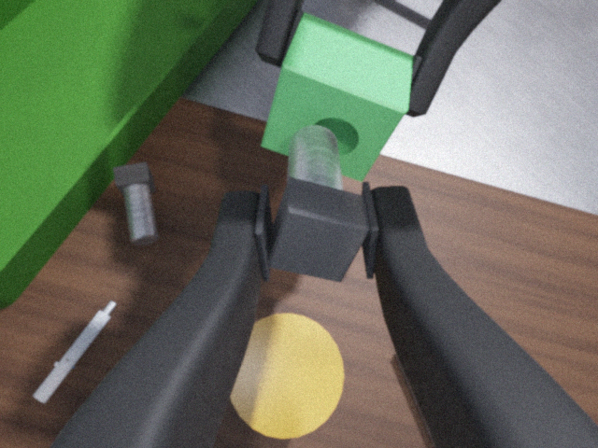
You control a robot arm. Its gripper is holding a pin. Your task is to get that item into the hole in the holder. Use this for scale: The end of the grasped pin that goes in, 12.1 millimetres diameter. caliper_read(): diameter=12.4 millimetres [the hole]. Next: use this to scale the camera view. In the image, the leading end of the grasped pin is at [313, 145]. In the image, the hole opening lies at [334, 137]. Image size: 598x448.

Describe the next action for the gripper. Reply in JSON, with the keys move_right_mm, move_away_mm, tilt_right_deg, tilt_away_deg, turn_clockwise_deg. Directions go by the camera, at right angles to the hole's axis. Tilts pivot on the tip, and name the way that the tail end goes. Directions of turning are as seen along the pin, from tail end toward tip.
{"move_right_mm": 4.5, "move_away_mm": -1.0, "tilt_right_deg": -9, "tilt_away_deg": 15, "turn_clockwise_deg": 0}
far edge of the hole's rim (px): [329, 154]
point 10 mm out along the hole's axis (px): [327, 165]
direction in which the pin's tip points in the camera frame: [0.01, -0.66, 0.75]
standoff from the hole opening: 3.8 mm
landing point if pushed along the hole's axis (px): [316, 135]
